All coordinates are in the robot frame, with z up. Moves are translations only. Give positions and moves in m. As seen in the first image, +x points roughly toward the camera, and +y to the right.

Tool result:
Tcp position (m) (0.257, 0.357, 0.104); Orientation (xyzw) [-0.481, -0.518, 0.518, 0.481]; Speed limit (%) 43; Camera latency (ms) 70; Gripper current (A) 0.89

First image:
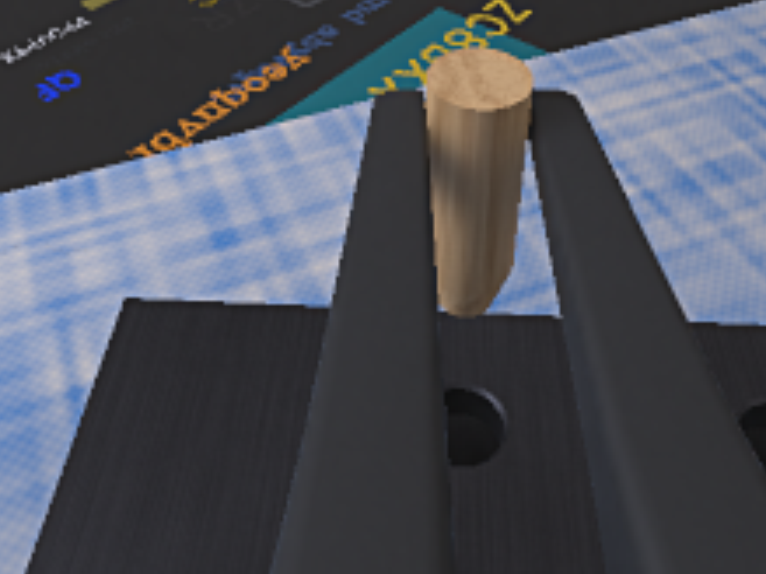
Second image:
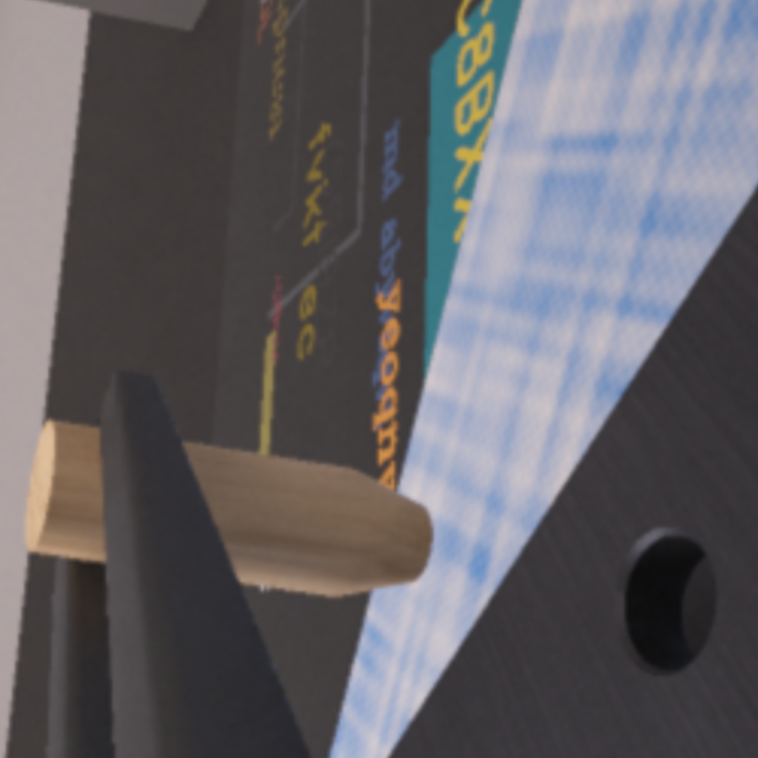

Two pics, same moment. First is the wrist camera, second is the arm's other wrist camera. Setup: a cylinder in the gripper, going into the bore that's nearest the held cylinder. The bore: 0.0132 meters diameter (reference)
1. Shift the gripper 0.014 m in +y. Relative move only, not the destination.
(0.000, 0.014, 0.000)
